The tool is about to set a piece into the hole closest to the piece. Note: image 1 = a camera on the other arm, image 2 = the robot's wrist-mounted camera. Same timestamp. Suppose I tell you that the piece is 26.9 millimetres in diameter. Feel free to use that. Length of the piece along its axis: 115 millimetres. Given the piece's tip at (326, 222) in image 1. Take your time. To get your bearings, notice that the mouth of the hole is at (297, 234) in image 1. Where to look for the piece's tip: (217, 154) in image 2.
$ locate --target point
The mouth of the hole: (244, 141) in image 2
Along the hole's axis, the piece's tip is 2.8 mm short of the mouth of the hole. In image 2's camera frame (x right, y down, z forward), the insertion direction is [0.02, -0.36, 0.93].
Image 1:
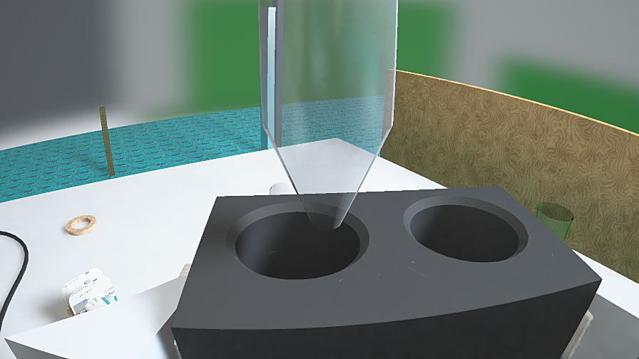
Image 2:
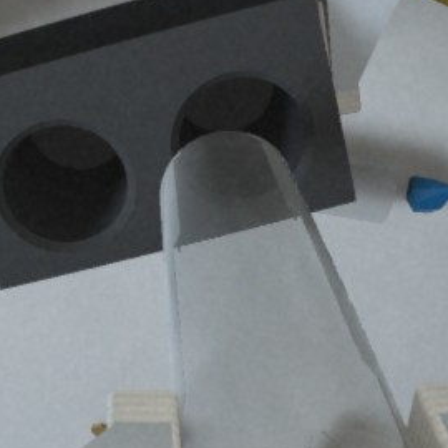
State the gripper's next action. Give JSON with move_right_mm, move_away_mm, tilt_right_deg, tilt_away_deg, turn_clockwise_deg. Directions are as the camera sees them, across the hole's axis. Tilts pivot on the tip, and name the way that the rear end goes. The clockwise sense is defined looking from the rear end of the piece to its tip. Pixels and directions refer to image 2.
{"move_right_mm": 6.8, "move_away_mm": 0.1, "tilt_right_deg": 0, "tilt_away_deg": 0, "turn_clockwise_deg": 0}
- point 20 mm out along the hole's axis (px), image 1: (295, 153)
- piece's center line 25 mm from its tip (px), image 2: (228, 196)
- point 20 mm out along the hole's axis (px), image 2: (255, 173)
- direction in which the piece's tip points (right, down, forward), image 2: [0.01, -0.35, 0.94]
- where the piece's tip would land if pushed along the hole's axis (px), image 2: (216, 150)
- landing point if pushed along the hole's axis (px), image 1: (326, 232)
